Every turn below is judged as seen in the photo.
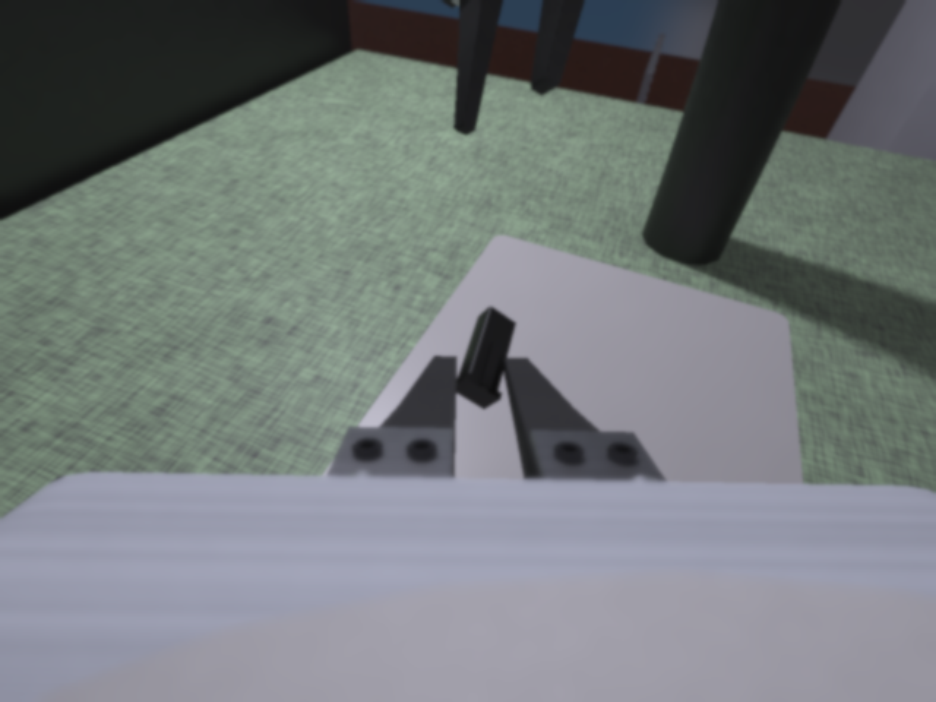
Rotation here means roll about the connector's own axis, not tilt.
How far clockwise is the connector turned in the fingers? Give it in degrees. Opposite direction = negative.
+32

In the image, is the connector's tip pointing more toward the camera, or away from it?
away
